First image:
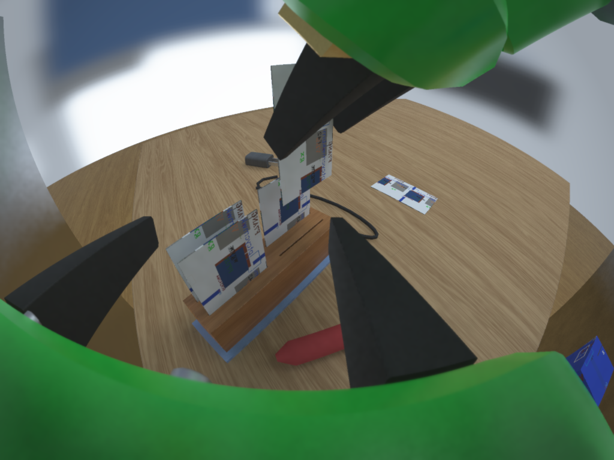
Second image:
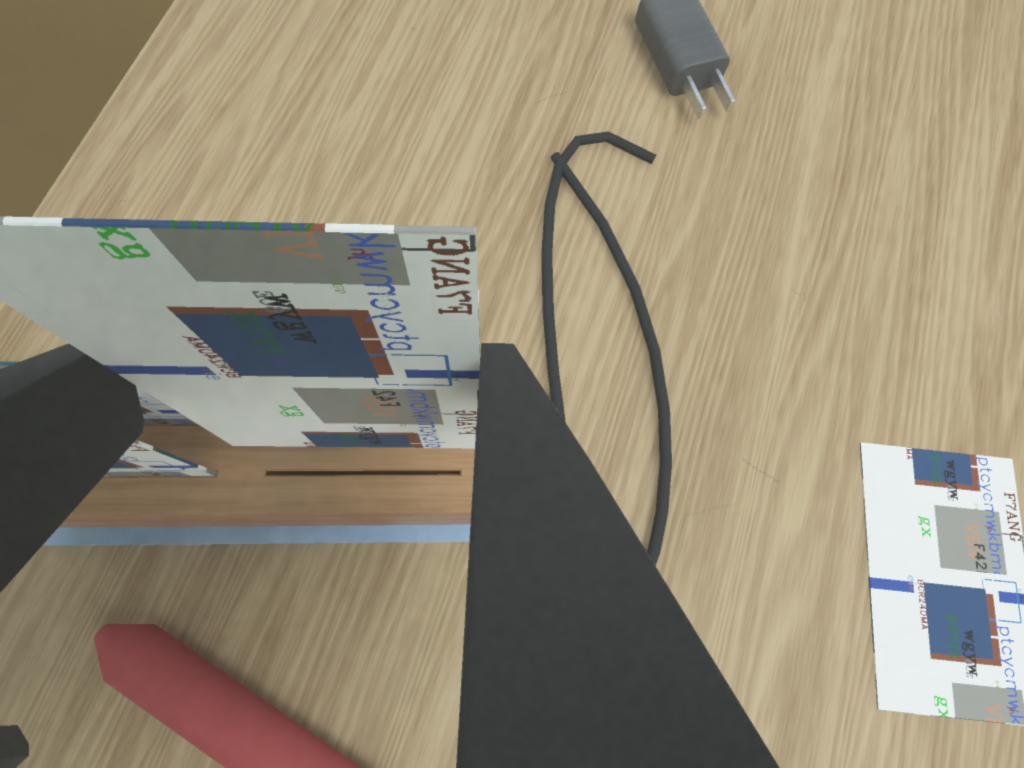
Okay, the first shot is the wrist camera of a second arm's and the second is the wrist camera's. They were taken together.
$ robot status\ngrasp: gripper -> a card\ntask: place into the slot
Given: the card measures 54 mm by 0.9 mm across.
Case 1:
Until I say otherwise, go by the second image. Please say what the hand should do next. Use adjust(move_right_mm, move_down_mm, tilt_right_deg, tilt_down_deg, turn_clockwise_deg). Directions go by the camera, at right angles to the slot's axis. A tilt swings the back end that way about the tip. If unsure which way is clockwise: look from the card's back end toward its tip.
adjust(-6.7, -0.7, 0, 2, -1)
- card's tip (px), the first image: (309, 188)
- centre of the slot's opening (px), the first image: (302, 235)
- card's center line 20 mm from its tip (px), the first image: (308, 163)
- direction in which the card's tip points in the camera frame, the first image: [0.02, 0.75, 0.66]
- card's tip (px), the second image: (358, 445)
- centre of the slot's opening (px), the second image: (363, 472)
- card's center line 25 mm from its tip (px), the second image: (332, 412)
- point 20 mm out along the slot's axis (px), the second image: (348, 459)
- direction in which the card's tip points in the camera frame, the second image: [-0.03, 0.33, 0.94]
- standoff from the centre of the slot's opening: 41.6 mm
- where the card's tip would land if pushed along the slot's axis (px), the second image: (387, 475)
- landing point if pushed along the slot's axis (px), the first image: (308, 231)

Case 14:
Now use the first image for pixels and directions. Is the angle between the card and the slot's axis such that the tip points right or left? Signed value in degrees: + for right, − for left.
+1
